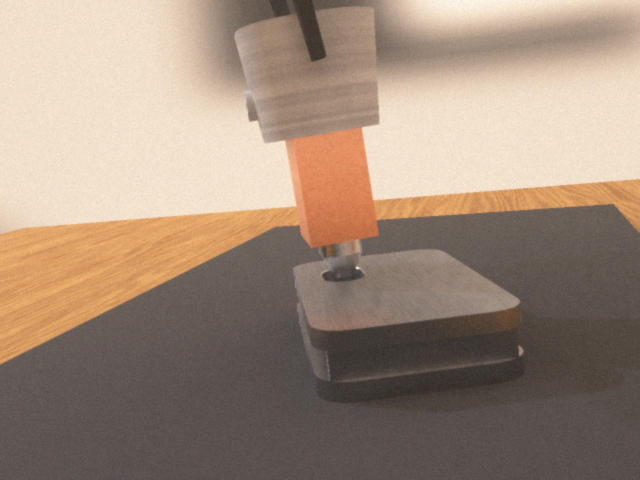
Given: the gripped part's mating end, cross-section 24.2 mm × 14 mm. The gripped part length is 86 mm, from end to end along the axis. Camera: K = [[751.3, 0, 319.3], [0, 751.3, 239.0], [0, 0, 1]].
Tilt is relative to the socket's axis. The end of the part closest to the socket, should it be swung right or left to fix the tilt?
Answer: It should be swung left.
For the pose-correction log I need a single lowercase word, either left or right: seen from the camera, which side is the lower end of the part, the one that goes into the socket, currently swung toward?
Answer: right
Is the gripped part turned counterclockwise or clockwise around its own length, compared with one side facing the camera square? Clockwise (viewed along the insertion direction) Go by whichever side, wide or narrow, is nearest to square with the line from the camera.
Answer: counterclockwise
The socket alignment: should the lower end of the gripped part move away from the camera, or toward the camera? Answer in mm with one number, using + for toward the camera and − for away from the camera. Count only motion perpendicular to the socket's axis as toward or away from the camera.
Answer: -2.4
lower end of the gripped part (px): [344, 274]
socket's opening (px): [343, 274]
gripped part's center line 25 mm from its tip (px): [332, 204]
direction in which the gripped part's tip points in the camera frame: [0.16, 0.98, 0.14]
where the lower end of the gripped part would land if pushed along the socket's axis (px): [344, 275]
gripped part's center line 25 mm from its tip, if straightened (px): [336, 203]
